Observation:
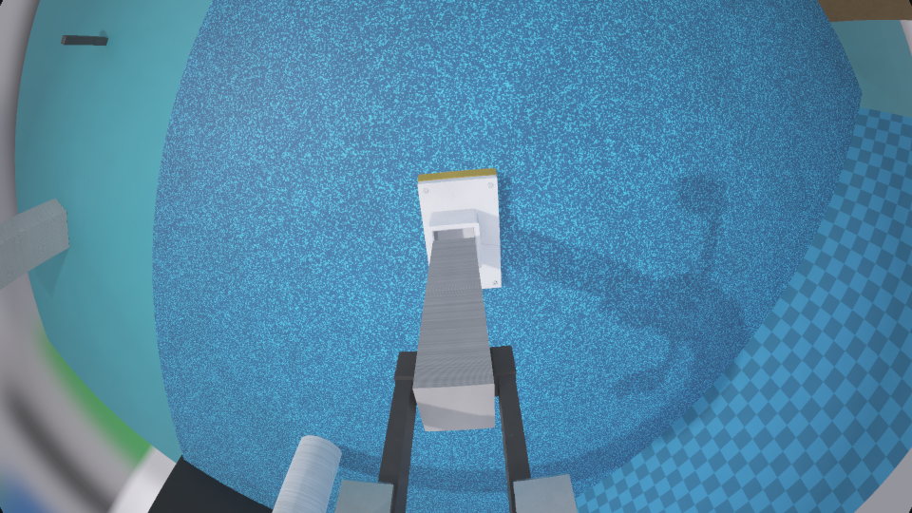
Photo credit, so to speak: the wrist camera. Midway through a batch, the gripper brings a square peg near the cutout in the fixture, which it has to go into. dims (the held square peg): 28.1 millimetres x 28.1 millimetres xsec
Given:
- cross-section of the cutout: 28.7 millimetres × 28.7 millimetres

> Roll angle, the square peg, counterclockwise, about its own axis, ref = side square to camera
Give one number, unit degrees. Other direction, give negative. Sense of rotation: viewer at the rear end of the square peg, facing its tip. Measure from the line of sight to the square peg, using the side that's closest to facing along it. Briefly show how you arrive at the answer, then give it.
Across its tip, its midline runs from [435, 259] to [475, 255]
Square to the camera, that would run from [435, 257] to [475, 257]
So it's rolled about 5° counterclockwise
Answer: 5
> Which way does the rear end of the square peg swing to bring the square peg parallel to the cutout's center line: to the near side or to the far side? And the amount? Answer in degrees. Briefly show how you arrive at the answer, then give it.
If it were straight, the square peg would be seen about 28° from end-on
It's seen about 27° from end-on
Its rear end leans 28 - 27 = 1° to the near side, so its tip points to the far side
Answer: 1° to the far side
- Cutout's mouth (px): [455, 248]
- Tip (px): [455, 257]
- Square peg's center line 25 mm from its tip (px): [455, 275]
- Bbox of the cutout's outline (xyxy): [433, 228, 476, 267]
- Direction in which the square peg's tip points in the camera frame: [0.00, -0.45, 0.90]
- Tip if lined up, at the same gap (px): [455, 255]
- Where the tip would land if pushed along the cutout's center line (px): [455, 250]
